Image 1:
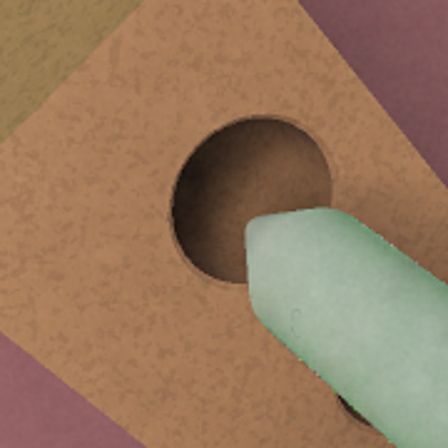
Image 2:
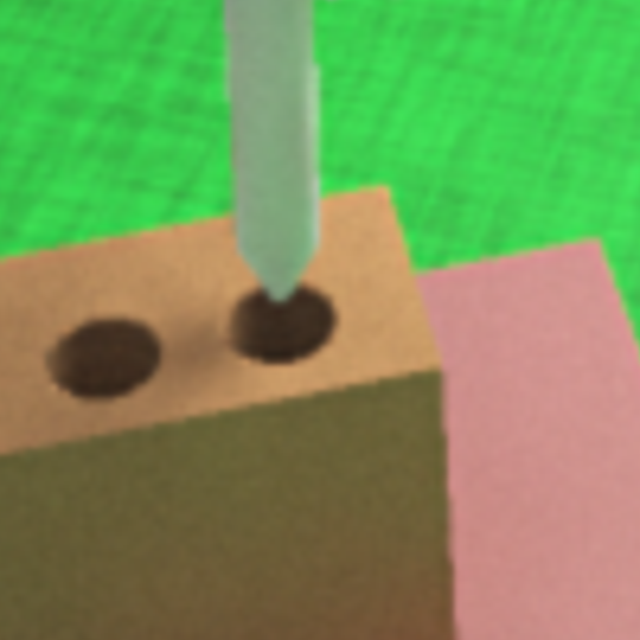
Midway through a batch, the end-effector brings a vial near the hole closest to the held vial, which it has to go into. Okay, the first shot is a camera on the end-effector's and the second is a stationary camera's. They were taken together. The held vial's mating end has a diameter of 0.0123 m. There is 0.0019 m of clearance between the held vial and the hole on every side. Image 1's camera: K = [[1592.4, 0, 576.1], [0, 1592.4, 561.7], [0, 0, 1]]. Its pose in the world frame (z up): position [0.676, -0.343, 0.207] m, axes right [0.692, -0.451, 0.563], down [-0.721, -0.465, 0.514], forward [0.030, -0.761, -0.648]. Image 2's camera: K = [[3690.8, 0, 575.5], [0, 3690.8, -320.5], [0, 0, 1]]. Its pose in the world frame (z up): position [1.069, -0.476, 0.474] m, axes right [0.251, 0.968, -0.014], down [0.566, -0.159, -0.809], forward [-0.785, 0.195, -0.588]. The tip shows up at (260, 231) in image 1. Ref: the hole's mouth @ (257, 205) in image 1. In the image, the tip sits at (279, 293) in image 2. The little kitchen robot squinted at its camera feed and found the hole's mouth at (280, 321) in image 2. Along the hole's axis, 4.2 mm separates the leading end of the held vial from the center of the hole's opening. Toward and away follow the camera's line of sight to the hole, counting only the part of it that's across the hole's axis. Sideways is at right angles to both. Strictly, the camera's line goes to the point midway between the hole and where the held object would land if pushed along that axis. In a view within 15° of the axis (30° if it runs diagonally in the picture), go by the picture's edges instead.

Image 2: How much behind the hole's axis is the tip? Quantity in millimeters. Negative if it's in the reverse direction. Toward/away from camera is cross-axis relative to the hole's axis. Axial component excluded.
1.8

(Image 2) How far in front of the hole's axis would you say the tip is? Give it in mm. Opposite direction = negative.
-1.8

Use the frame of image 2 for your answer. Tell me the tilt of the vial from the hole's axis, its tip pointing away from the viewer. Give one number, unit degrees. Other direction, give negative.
1

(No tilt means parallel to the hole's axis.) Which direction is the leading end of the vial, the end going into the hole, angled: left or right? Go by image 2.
left

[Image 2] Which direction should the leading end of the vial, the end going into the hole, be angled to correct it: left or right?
right

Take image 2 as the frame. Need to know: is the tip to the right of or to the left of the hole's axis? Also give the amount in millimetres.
right, 0.3 mm
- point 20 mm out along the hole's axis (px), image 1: (359, 292)
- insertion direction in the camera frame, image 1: [-0.56, -0.51, 0.65]
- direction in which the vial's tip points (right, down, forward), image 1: [-0.56, -0.49, 0.67]
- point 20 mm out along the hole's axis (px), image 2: (271, 224)
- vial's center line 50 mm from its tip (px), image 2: (270, 39)
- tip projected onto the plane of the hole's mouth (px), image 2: (281, 313)
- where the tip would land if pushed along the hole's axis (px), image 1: (240, 214)
